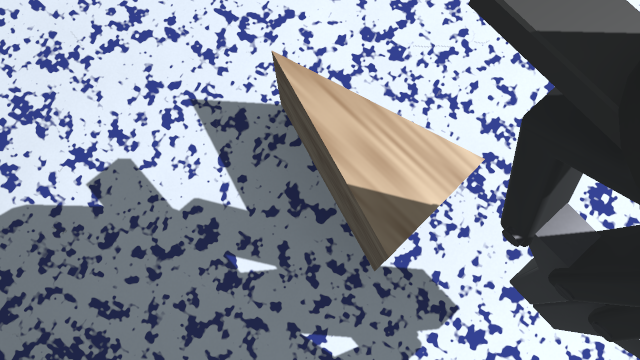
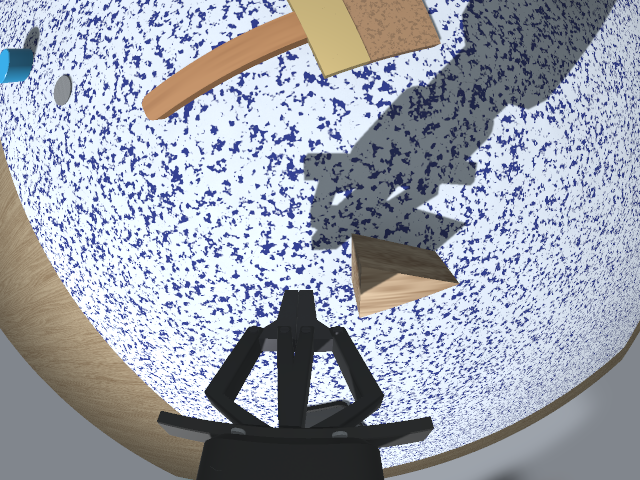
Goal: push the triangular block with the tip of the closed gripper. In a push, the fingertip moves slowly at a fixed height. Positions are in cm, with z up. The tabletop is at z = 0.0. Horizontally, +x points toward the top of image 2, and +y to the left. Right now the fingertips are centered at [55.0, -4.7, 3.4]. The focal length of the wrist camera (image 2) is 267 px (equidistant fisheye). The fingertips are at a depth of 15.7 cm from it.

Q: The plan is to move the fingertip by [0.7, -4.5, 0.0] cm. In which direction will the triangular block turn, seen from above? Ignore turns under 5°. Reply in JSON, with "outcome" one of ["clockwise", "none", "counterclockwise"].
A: {"outcome": "none"}
